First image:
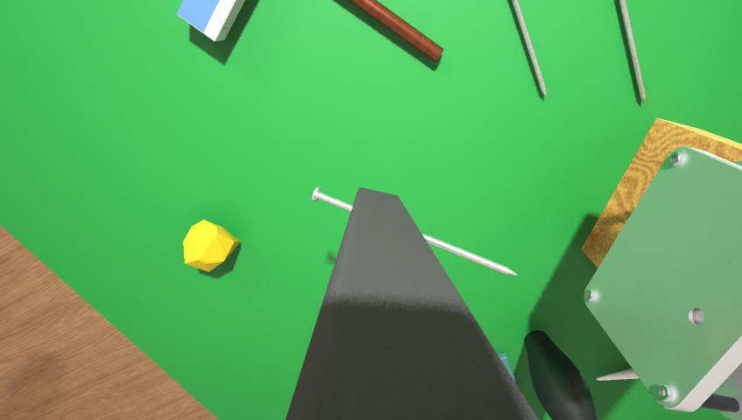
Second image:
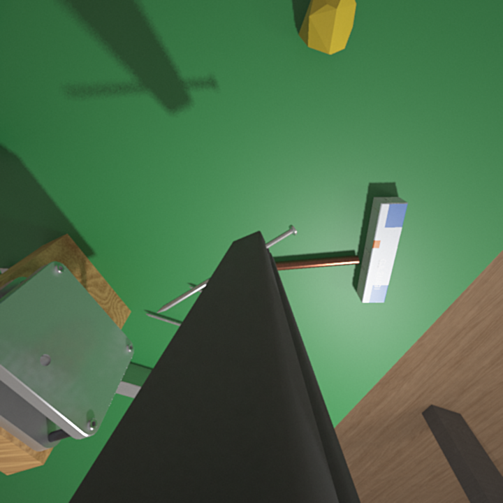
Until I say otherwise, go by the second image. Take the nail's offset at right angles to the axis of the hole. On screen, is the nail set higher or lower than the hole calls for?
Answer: higher
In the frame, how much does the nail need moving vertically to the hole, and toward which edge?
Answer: 1.9 mm, toward the bottom edge
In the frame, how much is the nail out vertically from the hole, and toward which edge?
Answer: 1.9 mm, toward the top edge
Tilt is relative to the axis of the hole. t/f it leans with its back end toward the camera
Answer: false
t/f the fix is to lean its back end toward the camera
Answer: true
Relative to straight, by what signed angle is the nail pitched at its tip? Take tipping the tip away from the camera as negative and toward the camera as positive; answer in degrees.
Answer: +19.1°
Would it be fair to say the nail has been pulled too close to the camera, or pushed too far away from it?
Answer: pushed
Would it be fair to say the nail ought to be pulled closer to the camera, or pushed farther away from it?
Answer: pulled
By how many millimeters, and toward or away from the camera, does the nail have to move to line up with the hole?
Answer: 2.9 mm toward the camera.
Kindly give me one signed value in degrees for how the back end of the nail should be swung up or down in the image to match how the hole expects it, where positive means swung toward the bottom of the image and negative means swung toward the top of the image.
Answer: +10.8°
